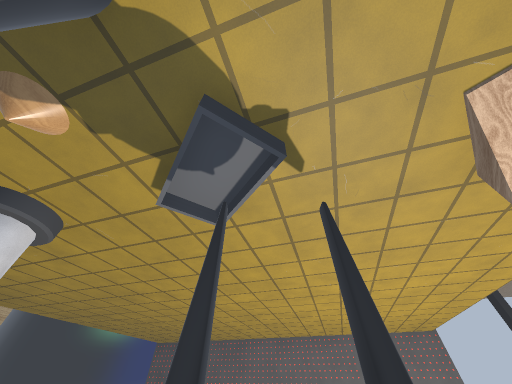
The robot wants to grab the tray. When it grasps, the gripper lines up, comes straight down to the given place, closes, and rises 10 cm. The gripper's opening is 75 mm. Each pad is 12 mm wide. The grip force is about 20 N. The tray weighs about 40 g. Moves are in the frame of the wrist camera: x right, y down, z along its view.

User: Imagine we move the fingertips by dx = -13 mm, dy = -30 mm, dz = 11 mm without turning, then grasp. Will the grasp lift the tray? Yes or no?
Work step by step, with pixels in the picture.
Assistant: Open fingertips: (214, 170) and (301, 170)
Their height above the table: 7 mm
Way in: clear.
The fingers overlap it by 12 mm from their tips.
Width at the pads: 11 mm
Once gripped, the pads press on it head-on.
Weight: about 40 g
Center of mass: (215, 173), 41 mm horizontally from the middle of where it's gripped
The pads can hold that.
Answer: Yes
